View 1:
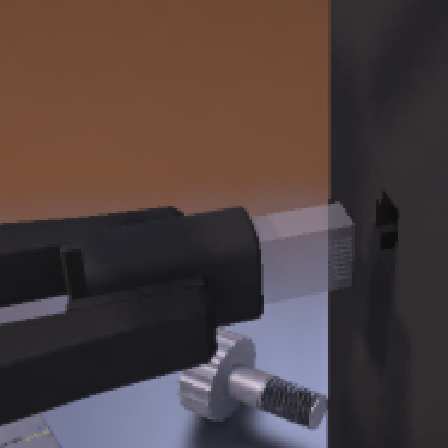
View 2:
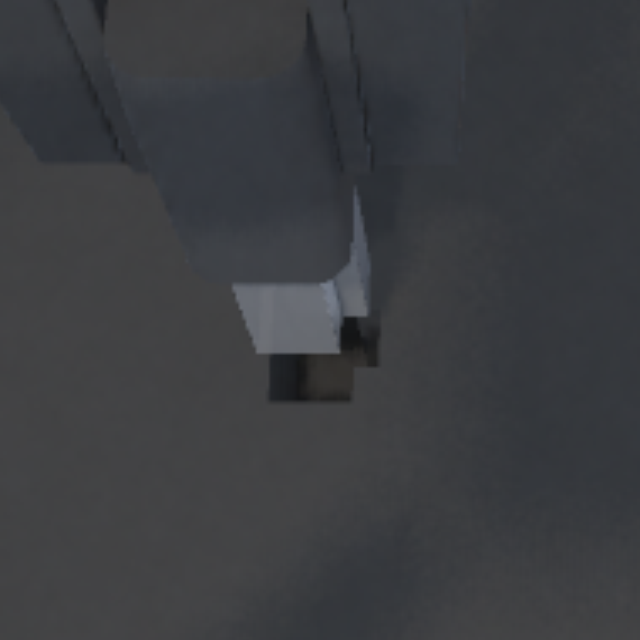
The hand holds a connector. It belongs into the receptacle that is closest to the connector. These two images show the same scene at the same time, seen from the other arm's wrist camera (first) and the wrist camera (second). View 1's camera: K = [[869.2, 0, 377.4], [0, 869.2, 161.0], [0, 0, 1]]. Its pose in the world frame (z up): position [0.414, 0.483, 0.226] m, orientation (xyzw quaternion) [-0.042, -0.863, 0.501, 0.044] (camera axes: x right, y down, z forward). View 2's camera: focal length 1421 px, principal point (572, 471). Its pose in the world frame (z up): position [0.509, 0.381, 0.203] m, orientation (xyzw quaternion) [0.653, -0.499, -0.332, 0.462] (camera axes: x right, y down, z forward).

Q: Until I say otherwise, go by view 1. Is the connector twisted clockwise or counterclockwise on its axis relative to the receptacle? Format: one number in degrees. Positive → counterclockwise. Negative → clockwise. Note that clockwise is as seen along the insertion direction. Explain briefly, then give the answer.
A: Across its leading end, its midline runs from (347, 274) to (348, 213)
Matched to the receptacle, that would run from (347, 274) to (348, 213)
So it's rolled about 0°
Final answer: 0

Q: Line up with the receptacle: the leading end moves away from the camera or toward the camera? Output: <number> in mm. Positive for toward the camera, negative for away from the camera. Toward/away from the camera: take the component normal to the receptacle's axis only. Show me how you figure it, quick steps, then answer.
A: View 1: leading end at (347, 244), receptacle at (388, 231)
View 2: leading end at (302, 291), receptacle at (312, 338)
Let g be the gap along the axis, d the offset away from view 1's camera, and s the offset downward in view 1
s ≈ 0.7 mm
In view 1 it looks 6.6 mm out along the axis: 0.95 g + 0.32 d = 6.6
In view 2 it looks 0.2 mm across the axis (right is positive): 0.94 d - 0.34 s = 0.2
Solving: g = 6.8 mm, d = 0.5 mm
Final answer: 0.5

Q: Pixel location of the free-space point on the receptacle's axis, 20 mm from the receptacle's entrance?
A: (265, 254)

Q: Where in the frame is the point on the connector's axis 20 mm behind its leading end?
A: (220, 268)

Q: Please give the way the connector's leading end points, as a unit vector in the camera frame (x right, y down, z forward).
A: [0.94, -0.15, 0.32]

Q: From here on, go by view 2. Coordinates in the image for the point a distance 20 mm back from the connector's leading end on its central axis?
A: (263, 155)

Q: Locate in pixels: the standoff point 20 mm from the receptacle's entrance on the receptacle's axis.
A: (278, 218)

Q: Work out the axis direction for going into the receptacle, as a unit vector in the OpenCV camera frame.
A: [-0.04, 0.35, 0.93]

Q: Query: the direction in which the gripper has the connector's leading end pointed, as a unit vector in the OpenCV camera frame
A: [-0.04, 0.35, 0.93]

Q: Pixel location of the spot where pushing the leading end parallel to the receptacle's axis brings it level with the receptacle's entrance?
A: (313, 328)

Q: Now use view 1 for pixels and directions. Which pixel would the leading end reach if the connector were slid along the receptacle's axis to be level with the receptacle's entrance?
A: (388, 236)
